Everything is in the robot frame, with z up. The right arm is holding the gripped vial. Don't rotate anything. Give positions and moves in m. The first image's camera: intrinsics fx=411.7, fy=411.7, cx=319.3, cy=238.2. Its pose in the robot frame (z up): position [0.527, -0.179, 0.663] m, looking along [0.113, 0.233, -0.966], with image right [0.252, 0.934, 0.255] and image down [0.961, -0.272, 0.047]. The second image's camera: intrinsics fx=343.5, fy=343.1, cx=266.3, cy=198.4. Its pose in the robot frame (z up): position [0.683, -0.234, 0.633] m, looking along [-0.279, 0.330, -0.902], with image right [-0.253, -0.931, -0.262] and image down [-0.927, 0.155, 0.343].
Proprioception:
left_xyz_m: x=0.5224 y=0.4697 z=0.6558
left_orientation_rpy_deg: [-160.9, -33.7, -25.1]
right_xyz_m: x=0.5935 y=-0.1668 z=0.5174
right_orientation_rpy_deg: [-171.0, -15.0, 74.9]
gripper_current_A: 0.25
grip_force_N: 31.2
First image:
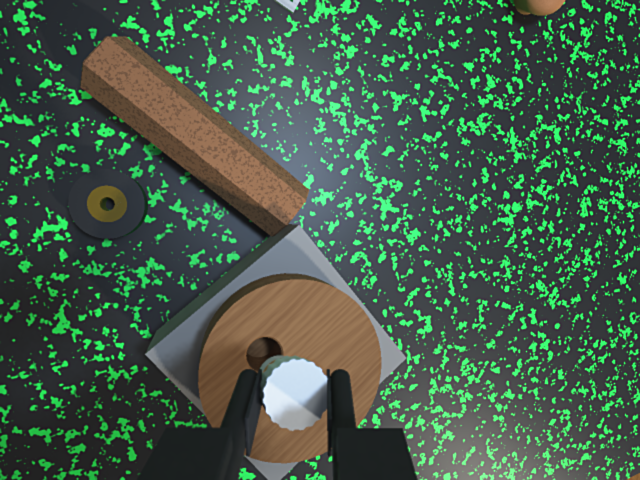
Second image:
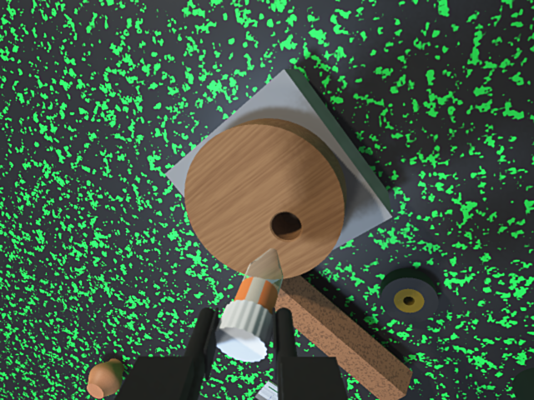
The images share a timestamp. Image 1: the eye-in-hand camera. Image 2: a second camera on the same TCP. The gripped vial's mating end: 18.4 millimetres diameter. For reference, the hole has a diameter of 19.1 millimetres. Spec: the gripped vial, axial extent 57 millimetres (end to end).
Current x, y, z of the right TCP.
x=0.5935 y=-0.1668 z=0.5174
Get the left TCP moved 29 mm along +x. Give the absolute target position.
x=0.5514 y=0.4697 z=0.6558
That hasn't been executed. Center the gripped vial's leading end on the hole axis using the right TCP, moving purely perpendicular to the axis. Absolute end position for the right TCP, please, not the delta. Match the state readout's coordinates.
x=0.5944 y=-0.1678 z=0.5174
